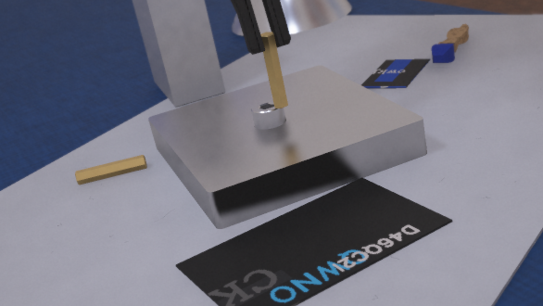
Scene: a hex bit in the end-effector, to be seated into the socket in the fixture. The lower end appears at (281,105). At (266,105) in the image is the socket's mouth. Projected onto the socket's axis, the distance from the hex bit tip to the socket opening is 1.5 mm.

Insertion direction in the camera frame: [0.17, 0.89, 0.42]
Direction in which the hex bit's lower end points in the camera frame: [0.17, 0.89, 0.43]
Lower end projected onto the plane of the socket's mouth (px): (281,109)
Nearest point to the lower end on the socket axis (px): (266,102)
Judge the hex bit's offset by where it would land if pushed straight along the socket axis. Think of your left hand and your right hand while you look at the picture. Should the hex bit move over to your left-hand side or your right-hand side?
It should move over to the left-hand side.
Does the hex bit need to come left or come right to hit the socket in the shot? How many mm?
Left, 6.3 mm
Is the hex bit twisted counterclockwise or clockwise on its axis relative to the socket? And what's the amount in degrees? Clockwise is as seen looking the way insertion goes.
Can't tell exactly from this view: probably between 10 deg clockwise and 20 deg counterclockwise. A closer look or another angle would help.
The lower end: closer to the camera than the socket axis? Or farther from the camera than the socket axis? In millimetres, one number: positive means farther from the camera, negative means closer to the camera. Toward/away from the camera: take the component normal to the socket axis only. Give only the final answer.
-8.1
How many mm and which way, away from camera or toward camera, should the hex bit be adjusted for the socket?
8.1 mm away from the camera.
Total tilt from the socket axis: 1 deg
